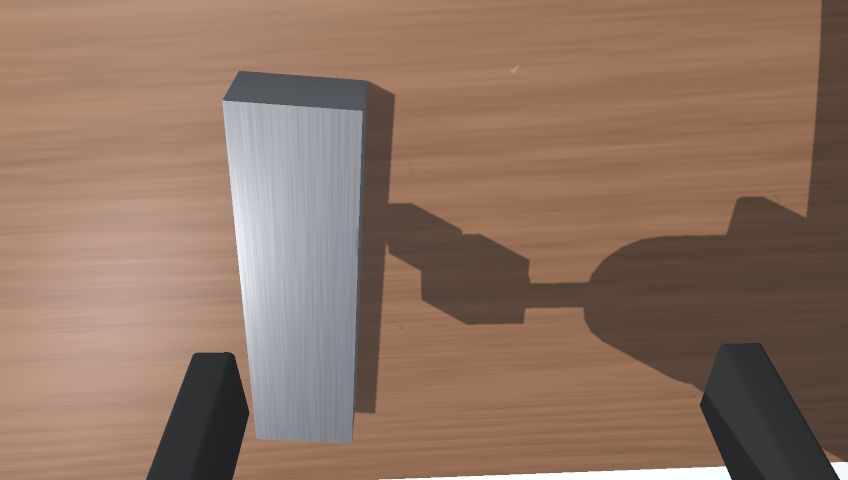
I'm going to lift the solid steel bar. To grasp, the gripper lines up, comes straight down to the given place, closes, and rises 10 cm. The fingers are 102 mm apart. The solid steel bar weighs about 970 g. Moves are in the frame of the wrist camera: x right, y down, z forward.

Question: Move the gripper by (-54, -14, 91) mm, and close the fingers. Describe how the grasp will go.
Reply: It's held firmly, and lifts cleanly.
